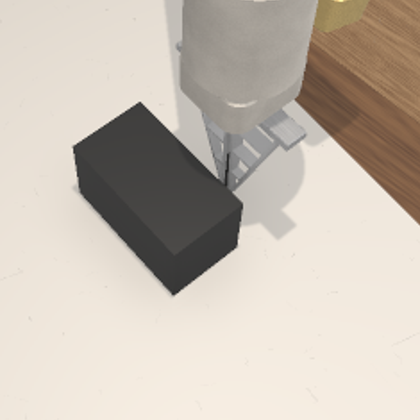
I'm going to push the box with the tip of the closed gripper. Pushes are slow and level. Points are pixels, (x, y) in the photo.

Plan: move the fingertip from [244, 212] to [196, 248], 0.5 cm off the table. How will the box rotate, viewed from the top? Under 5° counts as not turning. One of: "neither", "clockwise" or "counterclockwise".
clockwise
